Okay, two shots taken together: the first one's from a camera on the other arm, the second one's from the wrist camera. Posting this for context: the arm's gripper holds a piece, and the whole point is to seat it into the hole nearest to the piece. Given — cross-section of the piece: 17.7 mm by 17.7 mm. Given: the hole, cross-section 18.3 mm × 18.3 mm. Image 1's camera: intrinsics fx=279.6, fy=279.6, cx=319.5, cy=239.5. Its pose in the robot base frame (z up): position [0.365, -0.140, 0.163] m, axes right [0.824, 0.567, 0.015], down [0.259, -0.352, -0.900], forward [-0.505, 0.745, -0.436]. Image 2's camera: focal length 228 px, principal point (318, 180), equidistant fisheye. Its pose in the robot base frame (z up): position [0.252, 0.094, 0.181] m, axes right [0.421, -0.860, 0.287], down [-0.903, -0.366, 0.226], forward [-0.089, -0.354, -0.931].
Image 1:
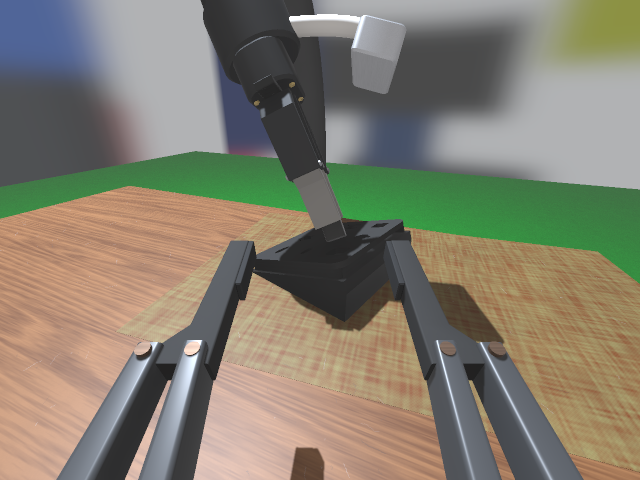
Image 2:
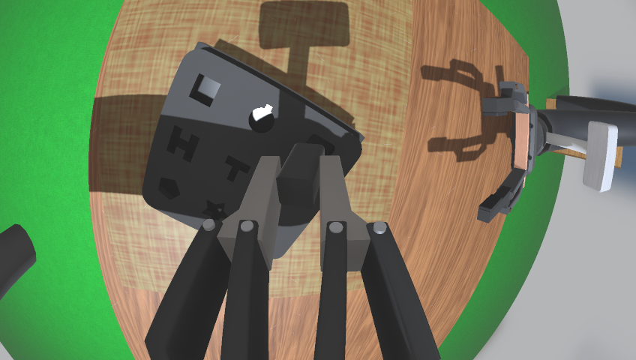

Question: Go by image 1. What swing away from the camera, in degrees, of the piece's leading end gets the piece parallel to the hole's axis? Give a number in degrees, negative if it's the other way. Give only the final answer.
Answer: +18.7

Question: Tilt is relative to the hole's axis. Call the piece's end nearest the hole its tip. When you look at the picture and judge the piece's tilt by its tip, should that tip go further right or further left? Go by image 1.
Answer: The tip should go further left.

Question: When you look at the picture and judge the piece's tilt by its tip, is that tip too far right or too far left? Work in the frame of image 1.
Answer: The tip is too far right.

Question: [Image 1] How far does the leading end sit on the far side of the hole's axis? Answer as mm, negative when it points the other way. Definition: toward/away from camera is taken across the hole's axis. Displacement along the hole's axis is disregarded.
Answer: +5.3

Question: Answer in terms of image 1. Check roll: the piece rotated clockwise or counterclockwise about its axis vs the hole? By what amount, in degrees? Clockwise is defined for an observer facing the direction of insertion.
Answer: Counterclockwise, 34.2°

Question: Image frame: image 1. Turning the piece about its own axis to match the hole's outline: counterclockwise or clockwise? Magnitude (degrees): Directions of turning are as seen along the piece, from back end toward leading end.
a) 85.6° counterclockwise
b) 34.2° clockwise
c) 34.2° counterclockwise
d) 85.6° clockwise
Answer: b
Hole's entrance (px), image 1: (337, 251)
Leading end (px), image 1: (336, 238)
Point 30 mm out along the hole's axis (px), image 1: (330, 218)
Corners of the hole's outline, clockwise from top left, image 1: (323, 254), (335, 247), (351, 247), (340, 255)
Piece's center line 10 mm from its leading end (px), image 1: (333, 228)
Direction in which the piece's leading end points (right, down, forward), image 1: [0.32, 0.94, -0.09]
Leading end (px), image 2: (309, 156)
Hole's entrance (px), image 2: (316, 151)
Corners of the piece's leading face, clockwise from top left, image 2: (293, 142), (324, 144), (324, 170), (296, 168)
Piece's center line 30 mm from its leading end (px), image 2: (296, 189)
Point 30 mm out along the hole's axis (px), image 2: (324, 173)
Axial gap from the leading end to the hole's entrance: 10.0 mm
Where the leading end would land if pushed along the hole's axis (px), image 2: (308, 150)
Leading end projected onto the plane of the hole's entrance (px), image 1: (339, 249)
